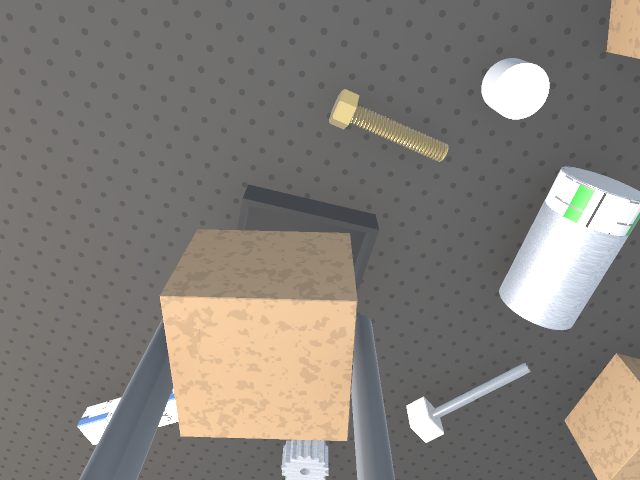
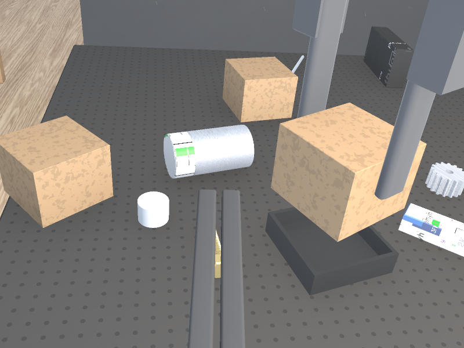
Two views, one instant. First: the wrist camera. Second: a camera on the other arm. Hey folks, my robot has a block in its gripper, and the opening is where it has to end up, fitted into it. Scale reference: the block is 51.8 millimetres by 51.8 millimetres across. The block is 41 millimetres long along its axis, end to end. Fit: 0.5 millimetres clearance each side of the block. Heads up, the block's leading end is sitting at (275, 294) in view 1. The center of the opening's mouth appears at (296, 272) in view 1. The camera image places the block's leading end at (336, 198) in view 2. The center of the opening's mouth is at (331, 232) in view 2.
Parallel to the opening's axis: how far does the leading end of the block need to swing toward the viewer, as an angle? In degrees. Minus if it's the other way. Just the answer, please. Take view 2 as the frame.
+1.1
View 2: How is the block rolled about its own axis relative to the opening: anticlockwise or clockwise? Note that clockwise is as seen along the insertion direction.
anticlockwise
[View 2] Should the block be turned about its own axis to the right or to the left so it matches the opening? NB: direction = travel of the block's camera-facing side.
left
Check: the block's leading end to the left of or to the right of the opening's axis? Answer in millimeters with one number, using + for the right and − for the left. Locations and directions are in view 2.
-1.9
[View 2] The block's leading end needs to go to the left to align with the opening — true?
no
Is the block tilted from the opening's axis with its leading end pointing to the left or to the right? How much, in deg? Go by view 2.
right, 0.7 degrees
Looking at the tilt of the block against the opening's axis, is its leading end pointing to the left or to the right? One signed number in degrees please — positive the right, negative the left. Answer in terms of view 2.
+0.7
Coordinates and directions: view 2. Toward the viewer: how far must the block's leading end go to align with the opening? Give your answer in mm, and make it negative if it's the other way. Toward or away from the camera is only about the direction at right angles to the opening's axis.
-12.7
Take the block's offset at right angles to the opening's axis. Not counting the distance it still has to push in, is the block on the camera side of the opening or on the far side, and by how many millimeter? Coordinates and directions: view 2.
On the camera side, 12.7 mm.
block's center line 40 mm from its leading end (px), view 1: (261, 371)
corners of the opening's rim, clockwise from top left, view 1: (247, 205), (371, 234), (338, 330), (227, 307)
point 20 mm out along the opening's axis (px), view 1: (293, 298)
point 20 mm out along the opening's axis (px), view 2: (337, 206)
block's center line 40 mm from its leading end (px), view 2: (351, 135)
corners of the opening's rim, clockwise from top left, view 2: (273, 213), (343, 199), (392, 251), (316, 271)
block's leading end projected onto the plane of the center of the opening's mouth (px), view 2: (324, 244)
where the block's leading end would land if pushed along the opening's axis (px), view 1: (282, 249)
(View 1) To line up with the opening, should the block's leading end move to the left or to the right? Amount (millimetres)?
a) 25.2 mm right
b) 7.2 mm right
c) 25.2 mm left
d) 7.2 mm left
b
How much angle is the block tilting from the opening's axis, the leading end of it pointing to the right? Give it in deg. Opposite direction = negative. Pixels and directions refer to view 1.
+0.2
